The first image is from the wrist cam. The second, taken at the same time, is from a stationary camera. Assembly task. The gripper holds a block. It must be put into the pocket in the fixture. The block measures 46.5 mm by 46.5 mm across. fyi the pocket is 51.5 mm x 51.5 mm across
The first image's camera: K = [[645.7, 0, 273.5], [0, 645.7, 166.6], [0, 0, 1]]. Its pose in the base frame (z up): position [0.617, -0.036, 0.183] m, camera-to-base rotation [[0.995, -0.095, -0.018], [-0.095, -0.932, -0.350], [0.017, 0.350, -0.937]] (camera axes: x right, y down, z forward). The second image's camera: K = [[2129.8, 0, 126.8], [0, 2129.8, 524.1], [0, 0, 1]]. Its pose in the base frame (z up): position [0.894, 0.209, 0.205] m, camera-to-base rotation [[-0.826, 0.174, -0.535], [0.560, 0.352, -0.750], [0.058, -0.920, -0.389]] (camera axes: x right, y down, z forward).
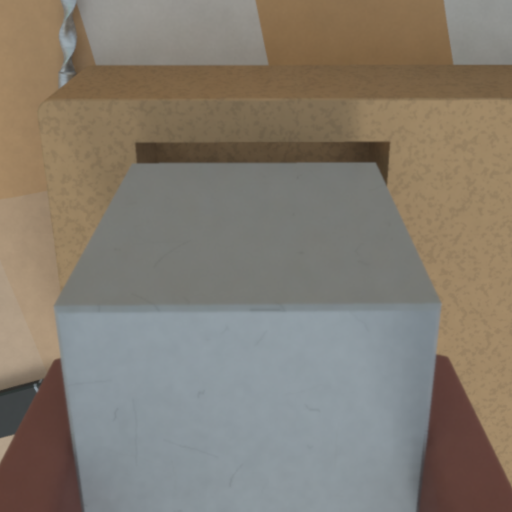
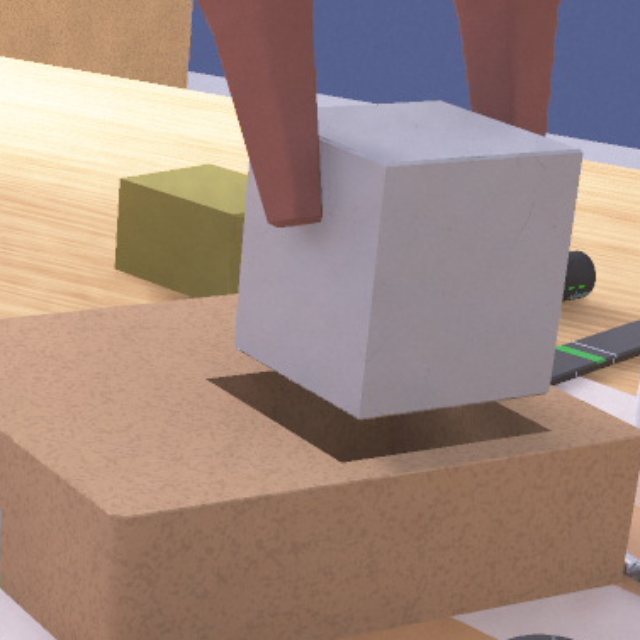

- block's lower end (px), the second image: (388, 371)
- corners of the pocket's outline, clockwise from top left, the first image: (135, 142), (390, 141), (375, 354), (151, 356)
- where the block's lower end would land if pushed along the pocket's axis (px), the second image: (384, 404)
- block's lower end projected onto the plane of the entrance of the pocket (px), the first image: (255, 251)
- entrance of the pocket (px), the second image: (375, 404)
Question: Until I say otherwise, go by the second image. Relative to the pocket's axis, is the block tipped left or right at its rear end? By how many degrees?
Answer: 0°
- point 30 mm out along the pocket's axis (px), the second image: (390, 264)
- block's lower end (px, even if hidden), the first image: (255, 268)
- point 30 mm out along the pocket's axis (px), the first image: (263, 338)
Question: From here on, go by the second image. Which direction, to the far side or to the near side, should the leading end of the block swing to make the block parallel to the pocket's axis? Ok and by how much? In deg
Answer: 0°
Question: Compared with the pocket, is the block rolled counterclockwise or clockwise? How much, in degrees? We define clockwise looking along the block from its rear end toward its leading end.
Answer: 0°
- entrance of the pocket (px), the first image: (263, 255)
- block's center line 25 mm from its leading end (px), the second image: (401, 254)
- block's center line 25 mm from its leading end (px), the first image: (253, 342)
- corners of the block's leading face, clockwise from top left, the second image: (237, 349), (413, 329), (544, 394), (359, 420)
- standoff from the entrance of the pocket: 7.3 mm
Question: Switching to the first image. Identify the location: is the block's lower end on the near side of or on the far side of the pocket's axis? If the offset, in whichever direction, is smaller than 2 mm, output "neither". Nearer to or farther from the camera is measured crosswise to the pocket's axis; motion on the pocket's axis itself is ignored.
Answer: neither
